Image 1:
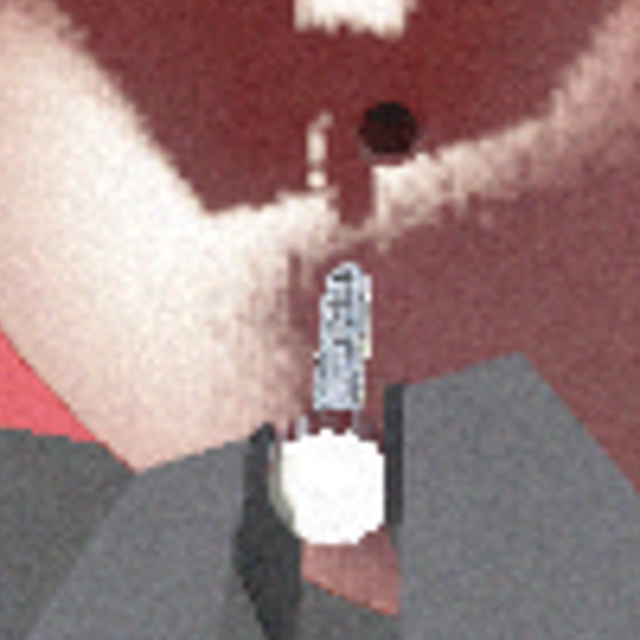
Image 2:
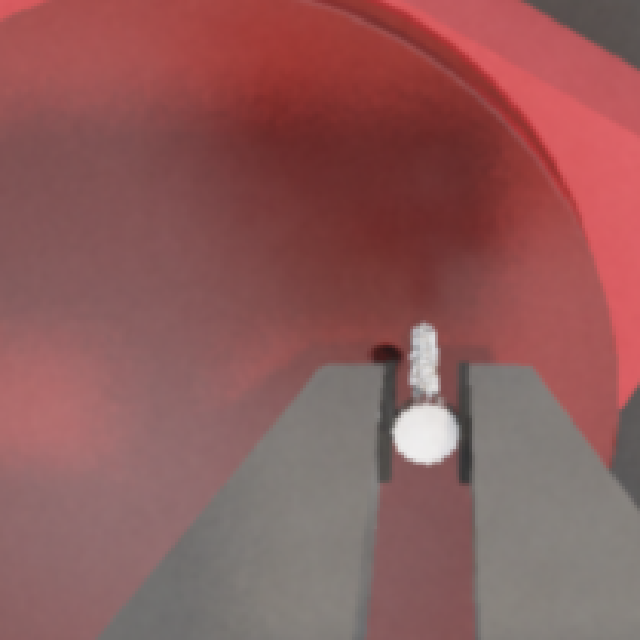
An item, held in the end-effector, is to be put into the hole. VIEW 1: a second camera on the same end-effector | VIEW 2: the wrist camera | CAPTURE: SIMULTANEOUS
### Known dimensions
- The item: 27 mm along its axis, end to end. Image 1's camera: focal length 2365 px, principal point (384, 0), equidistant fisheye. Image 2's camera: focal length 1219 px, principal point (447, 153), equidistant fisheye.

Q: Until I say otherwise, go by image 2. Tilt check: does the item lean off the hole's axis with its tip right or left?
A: left
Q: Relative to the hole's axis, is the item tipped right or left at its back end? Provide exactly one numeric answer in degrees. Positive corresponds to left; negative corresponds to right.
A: -2
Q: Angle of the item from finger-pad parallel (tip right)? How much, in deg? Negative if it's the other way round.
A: -2
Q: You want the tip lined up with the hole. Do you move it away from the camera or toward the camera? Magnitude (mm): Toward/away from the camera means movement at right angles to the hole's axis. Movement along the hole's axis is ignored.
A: away, 7 mm
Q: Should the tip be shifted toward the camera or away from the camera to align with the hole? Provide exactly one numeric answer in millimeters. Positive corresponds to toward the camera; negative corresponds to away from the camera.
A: -7
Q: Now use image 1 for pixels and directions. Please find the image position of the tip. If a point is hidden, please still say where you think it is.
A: (348, 284)
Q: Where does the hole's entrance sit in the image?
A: (389, 133)
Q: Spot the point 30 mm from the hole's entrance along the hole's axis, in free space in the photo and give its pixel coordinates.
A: (397, 323)
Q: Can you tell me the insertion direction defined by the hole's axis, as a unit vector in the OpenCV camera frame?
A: [-0.01, -0.30, 0.95]
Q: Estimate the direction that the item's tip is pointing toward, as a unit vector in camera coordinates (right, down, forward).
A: [0.02, -0.30, 0.95]
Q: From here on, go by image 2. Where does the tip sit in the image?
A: (423, 334)
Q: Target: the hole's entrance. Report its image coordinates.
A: (386, 359)
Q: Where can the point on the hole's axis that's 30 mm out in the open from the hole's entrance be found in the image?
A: (372, 466)
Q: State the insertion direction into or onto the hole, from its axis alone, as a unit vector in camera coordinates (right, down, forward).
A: [0.00, -0.25, 0.97]
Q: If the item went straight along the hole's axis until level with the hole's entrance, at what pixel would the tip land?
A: (424, 314)
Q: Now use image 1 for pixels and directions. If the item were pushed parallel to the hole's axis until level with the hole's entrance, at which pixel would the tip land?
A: (348, 242)
